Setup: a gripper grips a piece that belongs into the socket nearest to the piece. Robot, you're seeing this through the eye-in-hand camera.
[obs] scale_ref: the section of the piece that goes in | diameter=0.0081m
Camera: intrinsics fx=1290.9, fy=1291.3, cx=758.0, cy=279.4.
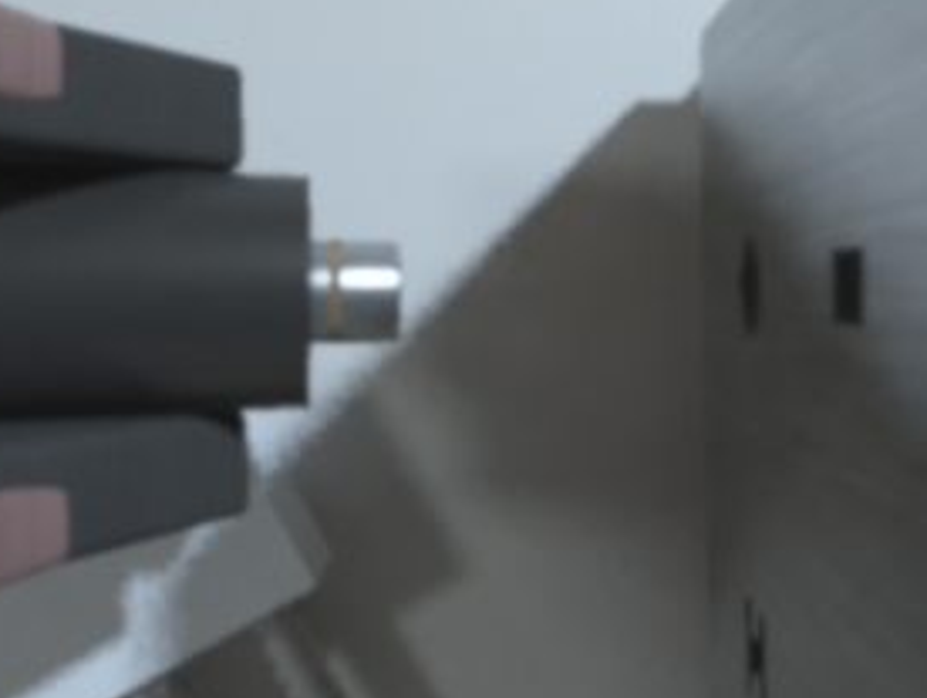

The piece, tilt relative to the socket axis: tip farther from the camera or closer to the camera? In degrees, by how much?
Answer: farther, 8 degrees
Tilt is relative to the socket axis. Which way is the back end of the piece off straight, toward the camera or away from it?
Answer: Toward the camera, by 8°.
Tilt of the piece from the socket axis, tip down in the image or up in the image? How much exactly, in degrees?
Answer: down, 1 degree
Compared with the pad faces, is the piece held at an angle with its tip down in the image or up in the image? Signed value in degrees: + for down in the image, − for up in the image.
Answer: 1
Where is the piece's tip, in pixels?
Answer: (397, 291)
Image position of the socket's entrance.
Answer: (749, 286)
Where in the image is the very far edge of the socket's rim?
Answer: (740, 286)
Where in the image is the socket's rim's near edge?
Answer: (760, 286)
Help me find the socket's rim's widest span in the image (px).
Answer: 103 px
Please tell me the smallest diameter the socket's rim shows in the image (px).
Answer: 20 px
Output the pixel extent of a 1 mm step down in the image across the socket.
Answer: 12.1
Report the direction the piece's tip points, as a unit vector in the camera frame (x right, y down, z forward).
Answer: [0.94, 0.00, 0.34]
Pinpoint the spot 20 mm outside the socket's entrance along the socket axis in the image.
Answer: (502, 290)
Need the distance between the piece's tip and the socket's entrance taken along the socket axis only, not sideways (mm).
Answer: 28.2 mm
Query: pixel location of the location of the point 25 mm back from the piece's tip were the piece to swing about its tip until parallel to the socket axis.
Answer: (54, 297)
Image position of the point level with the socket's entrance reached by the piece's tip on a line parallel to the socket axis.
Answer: (746, 286)
